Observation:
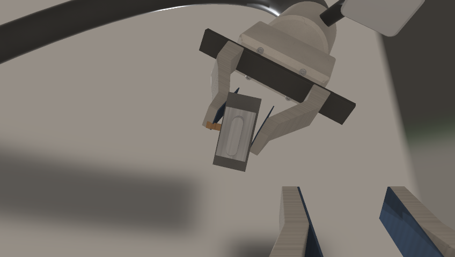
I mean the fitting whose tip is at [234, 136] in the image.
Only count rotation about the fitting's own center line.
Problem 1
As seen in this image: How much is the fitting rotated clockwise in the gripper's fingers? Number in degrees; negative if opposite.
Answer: -16
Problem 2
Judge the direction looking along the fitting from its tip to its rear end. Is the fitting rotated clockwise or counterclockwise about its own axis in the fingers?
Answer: Counterclockwise
